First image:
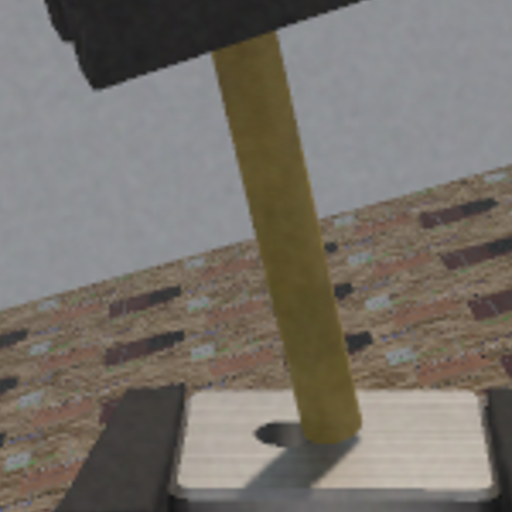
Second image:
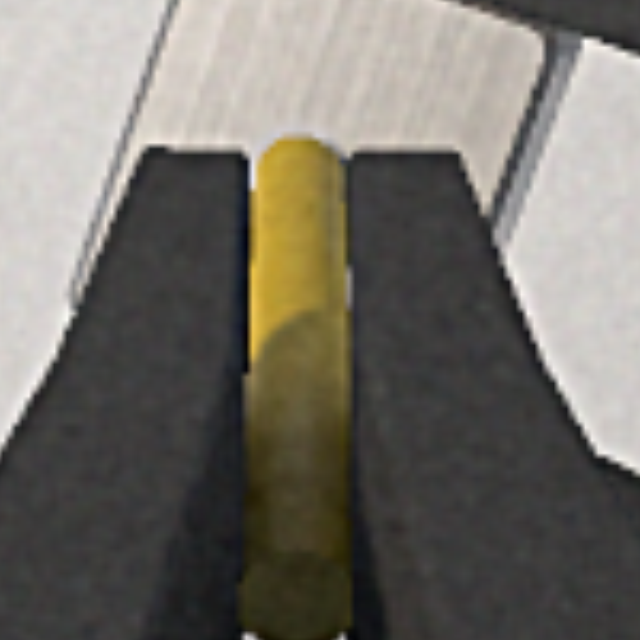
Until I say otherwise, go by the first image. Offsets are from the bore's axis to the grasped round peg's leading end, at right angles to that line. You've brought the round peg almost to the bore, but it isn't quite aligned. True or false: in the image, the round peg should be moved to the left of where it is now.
True
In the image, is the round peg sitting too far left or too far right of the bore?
Right
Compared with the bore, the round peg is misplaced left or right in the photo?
Right
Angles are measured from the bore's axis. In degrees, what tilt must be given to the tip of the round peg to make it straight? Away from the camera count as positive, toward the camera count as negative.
-13°
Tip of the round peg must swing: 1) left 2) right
1
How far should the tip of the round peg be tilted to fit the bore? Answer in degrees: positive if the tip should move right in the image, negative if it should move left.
-11°
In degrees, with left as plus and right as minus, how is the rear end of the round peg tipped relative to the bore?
+11°
